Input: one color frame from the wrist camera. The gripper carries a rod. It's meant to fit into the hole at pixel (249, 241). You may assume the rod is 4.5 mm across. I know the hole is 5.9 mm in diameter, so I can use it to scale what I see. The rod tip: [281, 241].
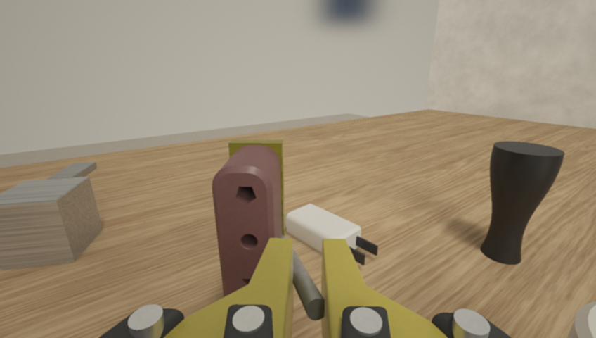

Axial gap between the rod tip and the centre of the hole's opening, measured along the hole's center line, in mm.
2 mm

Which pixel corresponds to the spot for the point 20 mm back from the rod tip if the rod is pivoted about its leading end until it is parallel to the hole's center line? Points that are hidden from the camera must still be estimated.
[275, 282]

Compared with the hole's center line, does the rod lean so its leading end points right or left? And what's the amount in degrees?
Left, 10 degrees

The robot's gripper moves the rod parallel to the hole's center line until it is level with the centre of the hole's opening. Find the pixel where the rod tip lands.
[282, 238]

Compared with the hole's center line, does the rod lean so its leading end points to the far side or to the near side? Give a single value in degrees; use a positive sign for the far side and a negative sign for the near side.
+19

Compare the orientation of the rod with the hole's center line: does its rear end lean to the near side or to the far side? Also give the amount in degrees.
Near side, 19 degrees

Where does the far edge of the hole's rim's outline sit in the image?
[247, 248]

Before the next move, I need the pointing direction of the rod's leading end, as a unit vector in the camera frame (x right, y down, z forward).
[-0.23, -0.05, 0.97]

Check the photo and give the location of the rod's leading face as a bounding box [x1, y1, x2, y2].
[275, 235, 287, 248]

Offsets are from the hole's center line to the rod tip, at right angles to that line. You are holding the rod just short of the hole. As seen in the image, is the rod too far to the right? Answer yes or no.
Yes

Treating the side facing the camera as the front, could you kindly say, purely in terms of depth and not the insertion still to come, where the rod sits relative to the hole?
In front of it

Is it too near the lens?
Yes

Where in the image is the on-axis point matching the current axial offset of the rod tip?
[248, 244]

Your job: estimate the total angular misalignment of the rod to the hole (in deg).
21 degrees
